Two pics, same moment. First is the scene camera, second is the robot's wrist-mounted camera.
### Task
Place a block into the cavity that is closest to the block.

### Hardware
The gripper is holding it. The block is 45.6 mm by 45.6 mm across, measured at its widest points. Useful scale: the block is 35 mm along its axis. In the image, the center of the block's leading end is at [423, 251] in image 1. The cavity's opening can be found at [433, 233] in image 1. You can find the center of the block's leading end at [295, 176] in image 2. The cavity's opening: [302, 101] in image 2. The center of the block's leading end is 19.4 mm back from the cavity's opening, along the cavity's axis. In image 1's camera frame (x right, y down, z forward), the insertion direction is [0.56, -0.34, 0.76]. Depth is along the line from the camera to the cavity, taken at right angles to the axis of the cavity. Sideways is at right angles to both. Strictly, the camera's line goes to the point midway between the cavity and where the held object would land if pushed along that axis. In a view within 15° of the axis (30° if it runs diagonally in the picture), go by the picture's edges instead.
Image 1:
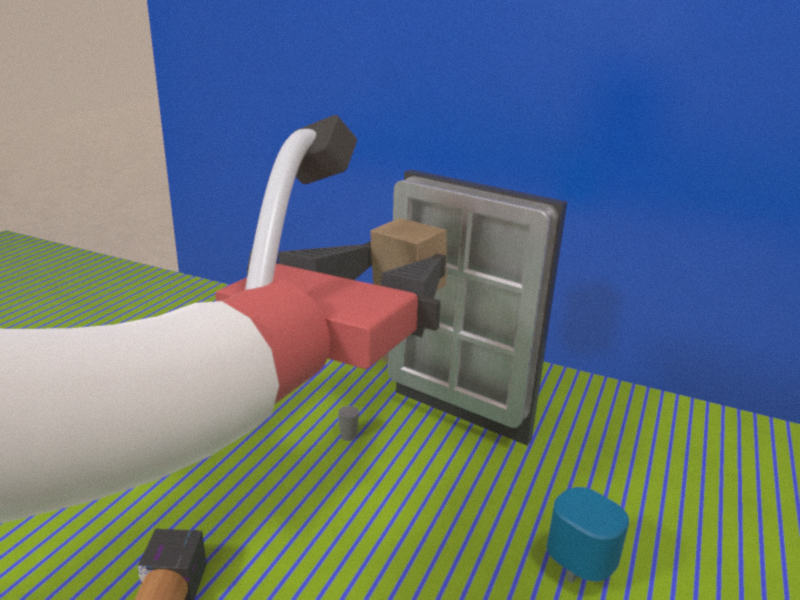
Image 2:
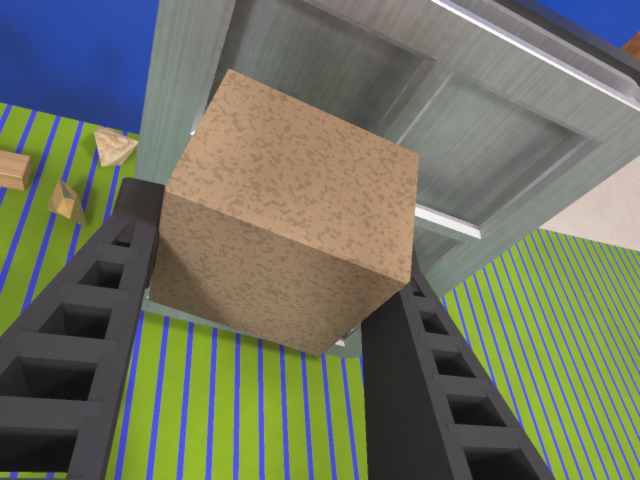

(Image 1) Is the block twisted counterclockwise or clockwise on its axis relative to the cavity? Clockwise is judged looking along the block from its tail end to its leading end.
Counterclockwise

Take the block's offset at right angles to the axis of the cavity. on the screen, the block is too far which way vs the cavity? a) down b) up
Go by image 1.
a

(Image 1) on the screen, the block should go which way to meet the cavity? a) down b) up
b

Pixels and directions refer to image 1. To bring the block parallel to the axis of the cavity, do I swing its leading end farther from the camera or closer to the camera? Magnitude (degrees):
Farther, 7°
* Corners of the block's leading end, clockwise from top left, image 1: [400, 218], [446, 230], [446, 284], [402, 270]
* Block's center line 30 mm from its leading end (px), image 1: [398, 263]
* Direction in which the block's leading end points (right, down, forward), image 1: [0.64, -0.36, 0.68]
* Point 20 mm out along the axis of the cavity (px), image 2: [295, 151]
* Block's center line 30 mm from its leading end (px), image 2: [266, 272]
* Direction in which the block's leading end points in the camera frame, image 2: [0.18, -0.79, 0.59]
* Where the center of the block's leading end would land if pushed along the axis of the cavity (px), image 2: [302, 128]
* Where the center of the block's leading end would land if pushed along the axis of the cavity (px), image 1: [436, 244]
